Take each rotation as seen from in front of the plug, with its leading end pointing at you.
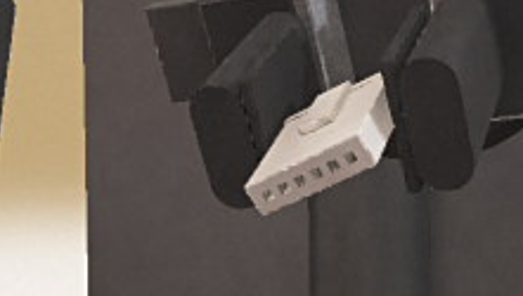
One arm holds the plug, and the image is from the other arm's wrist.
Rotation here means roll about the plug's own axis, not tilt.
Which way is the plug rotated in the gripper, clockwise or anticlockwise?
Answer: Anticlockwise
